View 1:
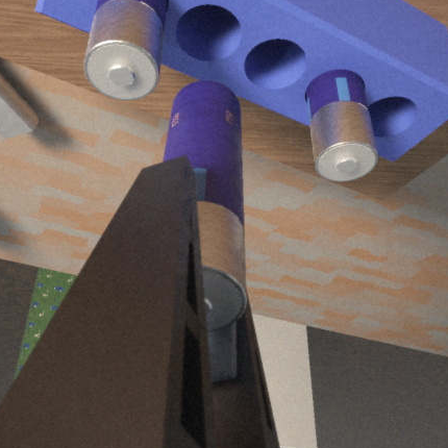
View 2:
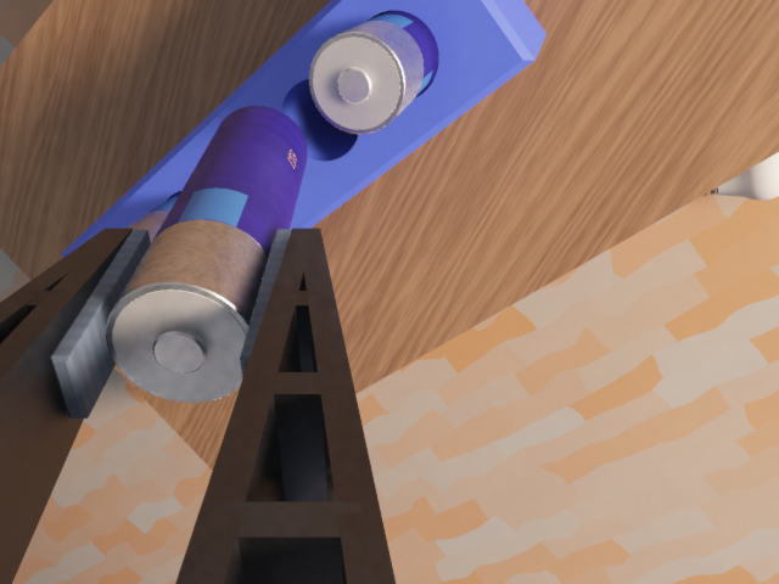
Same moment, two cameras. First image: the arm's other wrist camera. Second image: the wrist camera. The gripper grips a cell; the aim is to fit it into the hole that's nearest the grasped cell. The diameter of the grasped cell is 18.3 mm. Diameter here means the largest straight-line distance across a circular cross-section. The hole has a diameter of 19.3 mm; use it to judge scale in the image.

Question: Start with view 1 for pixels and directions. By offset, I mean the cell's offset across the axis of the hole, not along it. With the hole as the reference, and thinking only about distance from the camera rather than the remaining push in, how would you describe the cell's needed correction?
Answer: Closer to the camera
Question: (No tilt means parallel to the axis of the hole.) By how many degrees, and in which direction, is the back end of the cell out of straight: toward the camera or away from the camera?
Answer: 15°, toward the camera
